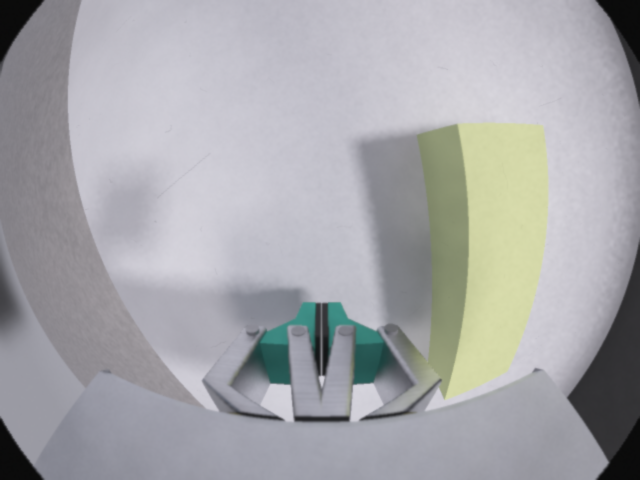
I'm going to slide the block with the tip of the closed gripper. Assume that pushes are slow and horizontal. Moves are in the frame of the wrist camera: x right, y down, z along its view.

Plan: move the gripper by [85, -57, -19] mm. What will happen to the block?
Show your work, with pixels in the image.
The push goes from [321, 323] to [514, 191].
In the image, it goes mostly right.
The center of mass is at [486, 279].
The push's line passes above the center of mass.
Pushing right, above the center of mass, turns it clockwise.
Answer: It slides, and turns clockwise by about 40° (seen from above).
